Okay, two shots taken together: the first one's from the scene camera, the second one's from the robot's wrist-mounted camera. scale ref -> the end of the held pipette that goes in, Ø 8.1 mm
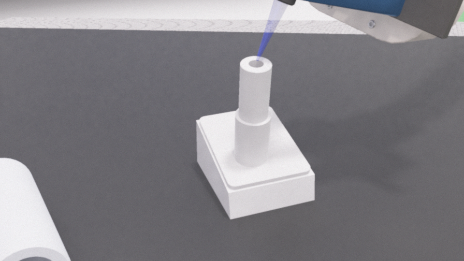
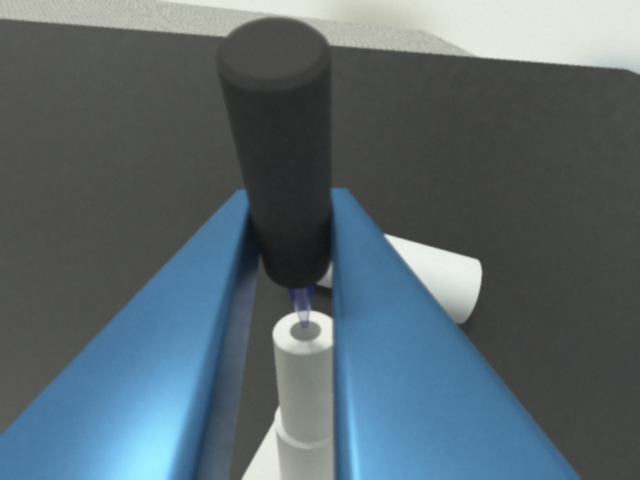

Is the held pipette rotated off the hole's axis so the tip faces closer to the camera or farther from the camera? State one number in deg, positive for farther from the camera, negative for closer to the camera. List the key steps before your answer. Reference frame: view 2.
If it were straight, the held pipette would be seen about 50° from end-on
It's seen about 24° from end-on
Its back end leans 50 - 24 = 26° closer to the camera, so its tip points farther from the camera
=> 26
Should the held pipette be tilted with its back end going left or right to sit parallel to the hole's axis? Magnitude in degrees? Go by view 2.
1° right
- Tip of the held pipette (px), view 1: (257, 60)
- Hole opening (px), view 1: (256, 63)
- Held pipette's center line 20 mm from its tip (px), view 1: (271, 26)
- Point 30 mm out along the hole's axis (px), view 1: (258, 13)
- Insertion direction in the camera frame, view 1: [-0.02, 0.79, 0.61]
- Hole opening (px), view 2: (305, 330)
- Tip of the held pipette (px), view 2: (305, 326)
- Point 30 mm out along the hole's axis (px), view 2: (300, 234)
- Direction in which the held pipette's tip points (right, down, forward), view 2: [0.02, 0.55, 0.83]
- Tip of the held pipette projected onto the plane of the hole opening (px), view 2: (305, 332)
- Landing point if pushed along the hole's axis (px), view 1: (257, 63)
